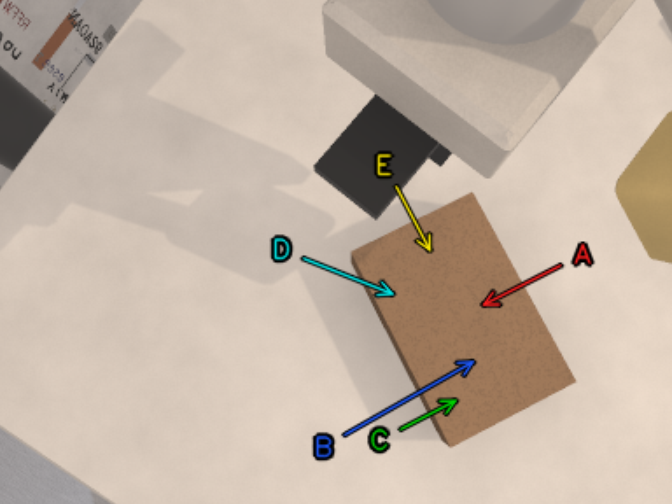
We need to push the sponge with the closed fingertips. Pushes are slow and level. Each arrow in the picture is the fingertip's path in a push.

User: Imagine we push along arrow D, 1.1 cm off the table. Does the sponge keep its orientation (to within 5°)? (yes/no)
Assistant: no
